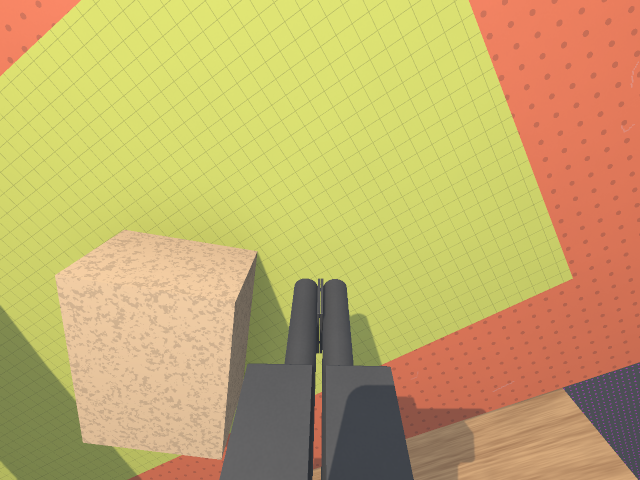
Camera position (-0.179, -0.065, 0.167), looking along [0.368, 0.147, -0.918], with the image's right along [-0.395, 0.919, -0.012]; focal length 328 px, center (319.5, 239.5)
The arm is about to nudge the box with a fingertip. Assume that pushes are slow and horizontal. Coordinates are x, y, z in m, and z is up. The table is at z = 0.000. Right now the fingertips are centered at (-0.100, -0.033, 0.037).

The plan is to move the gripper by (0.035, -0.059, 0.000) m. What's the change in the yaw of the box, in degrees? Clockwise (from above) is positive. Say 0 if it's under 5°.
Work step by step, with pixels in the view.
The push goes from (320, 298) to (177, 313).
In the view, it goes mostly left.
The center of mass is at (172, 344). Projected to the push's height, it's at (162, 360).
The push's line passes above the center of mass.
Pushing left, above the center of mass, turns it counterclockwise.
Answer: -27
